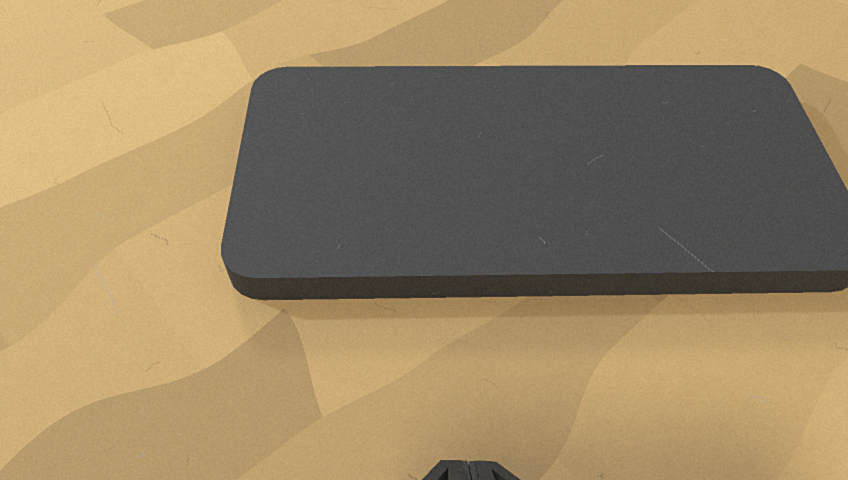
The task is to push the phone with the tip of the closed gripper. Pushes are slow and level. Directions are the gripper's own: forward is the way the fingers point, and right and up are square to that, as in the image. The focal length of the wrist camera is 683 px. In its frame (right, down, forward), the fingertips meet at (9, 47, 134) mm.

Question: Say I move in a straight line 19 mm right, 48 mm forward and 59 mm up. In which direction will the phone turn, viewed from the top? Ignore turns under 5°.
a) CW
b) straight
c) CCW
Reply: b

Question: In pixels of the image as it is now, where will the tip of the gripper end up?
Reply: (534, 189)

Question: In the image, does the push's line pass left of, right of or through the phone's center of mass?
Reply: Through it
